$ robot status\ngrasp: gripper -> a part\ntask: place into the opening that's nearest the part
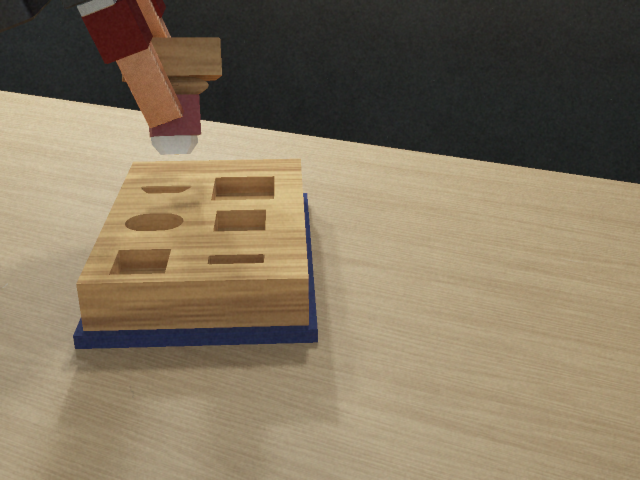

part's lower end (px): [176, 154]
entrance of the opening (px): [165, 189]
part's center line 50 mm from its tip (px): [171, 65]
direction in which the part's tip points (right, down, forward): [0.04, 0.99, 0.09]
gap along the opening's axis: 19.0 mm
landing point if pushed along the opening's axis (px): [178, 185]
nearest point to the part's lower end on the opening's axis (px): [162, 158]
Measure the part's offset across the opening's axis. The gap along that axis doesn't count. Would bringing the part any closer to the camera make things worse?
No
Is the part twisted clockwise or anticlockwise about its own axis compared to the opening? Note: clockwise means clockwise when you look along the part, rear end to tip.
anticlockwise
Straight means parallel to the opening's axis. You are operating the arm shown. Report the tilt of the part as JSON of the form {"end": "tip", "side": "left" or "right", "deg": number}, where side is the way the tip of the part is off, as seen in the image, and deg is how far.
{"end": "tip", "side": "left", "deg": 2}
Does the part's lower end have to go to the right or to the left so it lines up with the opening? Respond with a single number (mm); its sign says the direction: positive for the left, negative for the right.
7.9
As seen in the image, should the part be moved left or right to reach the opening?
Left
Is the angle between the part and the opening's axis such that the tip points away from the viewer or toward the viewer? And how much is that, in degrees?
toward, 20°
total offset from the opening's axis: 9.5 mm
